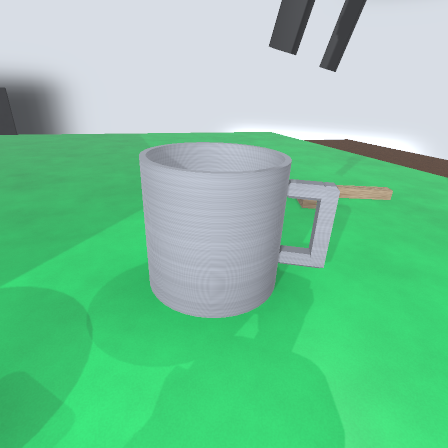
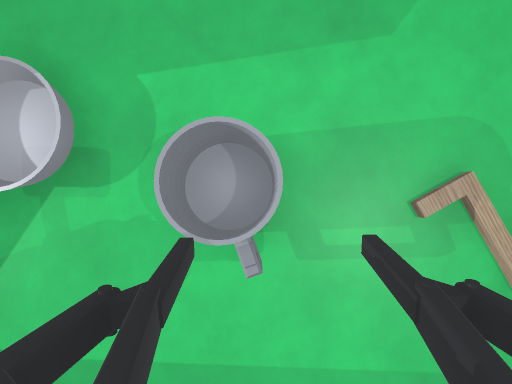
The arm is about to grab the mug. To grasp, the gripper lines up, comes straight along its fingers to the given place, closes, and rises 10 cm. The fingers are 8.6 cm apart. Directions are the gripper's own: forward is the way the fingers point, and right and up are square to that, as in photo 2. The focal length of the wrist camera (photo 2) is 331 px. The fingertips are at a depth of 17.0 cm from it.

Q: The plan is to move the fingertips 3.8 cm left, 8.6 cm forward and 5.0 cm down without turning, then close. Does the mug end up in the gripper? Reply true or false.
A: true

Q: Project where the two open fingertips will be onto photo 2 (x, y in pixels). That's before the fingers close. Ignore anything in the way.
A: (170, 264) and (277, 262)

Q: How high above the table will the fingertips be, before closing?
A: 3.6 cm
